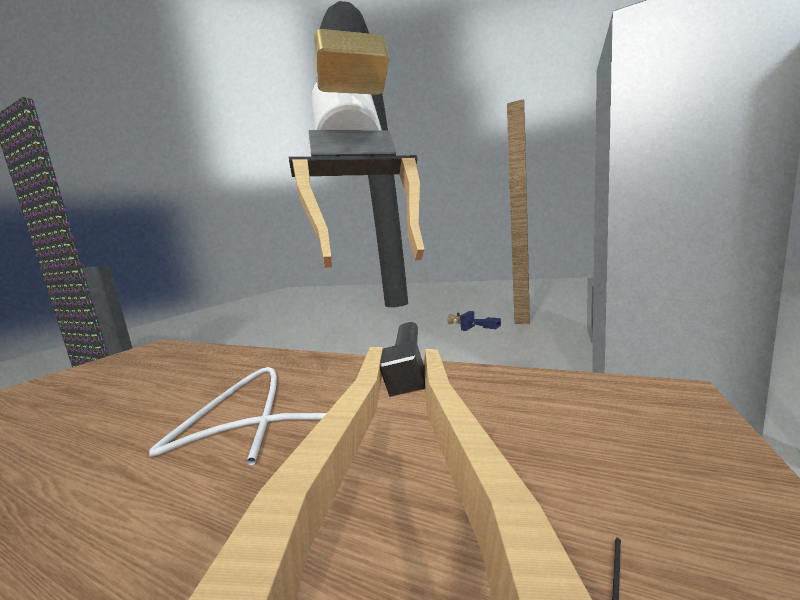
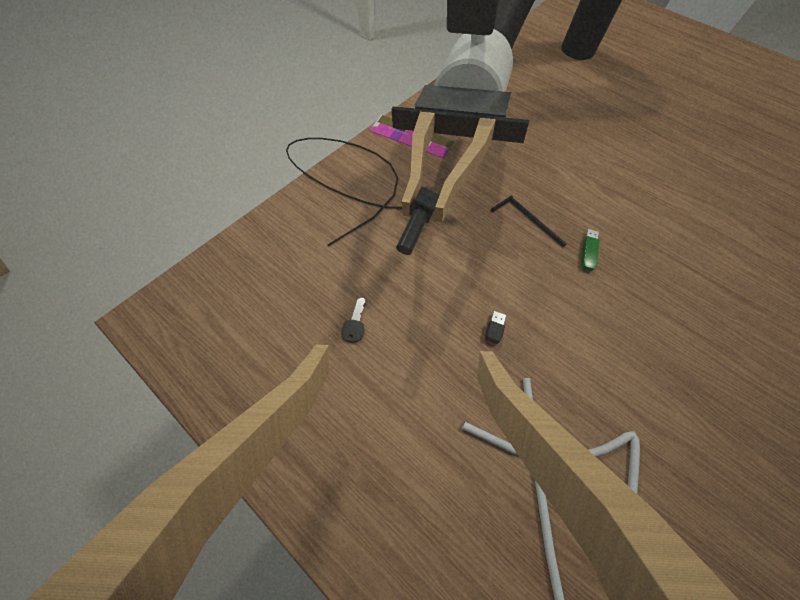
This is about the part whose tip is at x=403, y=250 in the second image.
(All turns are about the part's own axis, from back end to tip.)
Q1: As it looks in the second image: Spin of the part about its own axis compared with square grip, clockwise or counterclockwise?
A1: Clockwise

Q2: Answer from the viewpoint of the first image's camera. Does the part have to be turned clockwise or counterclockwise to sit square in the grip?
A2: Clockwise

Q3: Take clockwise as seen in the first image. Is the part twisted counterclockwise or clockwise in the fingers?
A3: Counterclockwise
